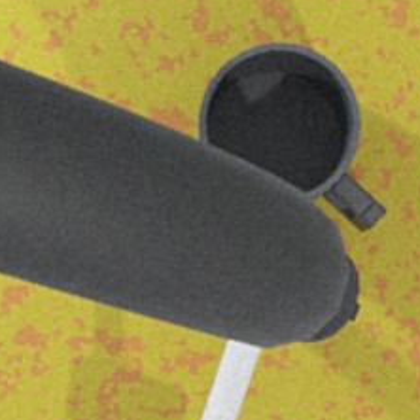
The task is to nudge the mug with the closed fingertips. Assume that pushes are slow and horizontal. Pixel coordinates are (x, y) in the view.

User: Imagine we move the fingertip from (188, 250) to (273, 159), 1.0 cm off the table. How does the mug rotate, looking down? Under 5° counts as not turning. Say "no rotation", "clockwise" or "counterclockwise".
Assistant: no rotation
